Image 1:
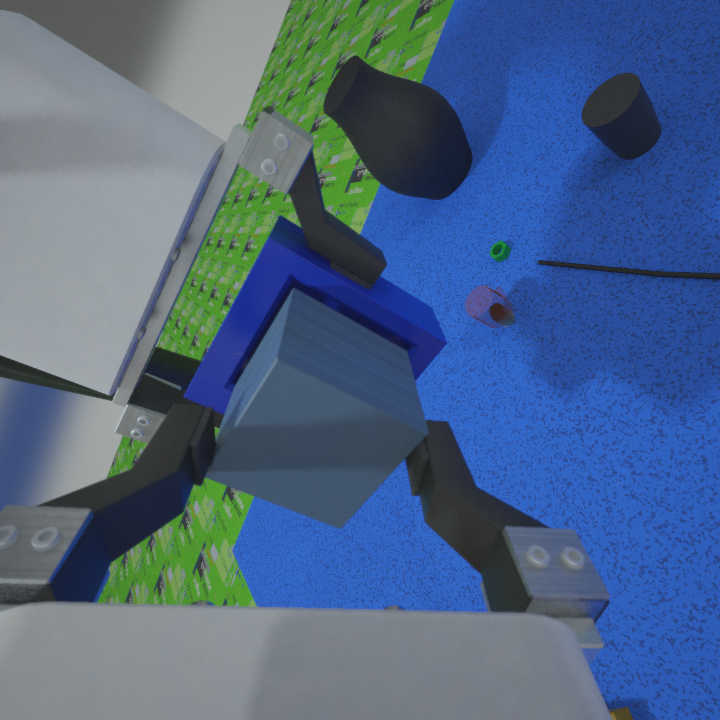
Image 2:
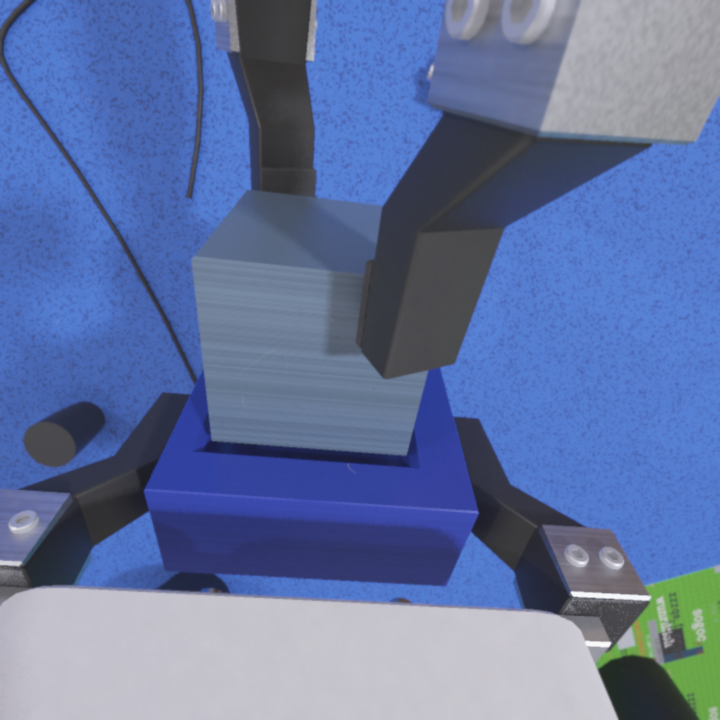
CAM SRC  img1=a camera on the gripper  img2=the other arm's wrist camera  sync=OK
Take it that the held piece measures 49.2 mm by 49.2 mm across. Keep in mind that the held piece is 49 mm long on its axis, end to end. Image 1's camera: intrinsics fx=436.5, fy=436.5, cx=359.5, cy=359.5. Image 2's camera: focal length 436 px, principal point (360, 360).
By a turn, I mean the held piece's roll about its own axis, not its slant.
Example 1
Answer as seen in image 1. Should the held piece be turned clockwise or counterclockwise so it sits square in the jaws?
Counterclockwise

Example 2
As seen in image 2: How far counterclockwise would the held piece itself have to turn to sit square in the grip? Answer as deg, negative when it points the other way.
26

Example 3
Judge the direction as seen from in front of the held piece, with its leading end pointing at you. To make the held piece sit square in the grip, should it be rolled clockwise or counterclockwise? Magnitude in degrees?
26° clockwise
